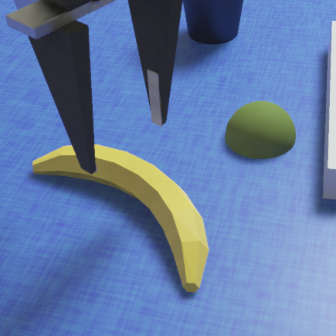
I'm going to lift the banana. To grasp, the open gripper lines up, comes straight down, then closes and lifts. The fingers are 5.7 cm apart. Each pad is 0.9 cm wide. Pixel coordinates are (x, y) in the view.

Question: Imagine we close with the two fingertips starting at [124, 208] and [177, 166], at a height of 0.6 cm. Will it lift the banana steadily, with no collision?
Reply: Yes
